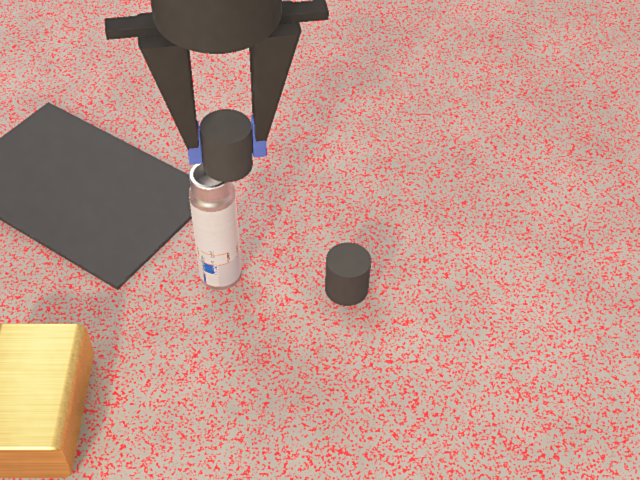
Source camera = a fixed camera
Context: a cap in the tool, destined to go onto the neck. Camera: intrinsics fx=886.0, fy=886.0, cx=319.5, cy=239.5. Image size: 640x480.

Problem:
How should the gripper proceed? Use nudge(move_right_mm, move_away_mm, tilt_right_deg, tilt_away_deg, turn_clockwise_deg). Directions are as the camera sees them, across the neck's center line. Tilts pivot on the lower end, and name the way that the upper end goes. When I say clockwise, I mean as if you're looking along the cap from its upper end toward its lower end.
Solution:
nudge(-11.2, -0.3, -1, 0, 0)
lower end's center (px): (228, 164)
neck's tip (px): (210, 173)
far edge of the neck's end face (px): (209, 159)
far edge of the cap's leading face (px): (226, 147)
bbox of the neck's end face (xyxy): [190, 159, 230, 188]
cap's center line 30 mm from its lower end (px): (225, 127)
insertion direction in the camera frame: [-0.02, 0.65, 0.76]
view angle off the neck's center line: 45°
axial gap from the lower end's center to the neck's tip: 5.8 mm
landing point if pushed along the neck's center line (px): (228, 171)
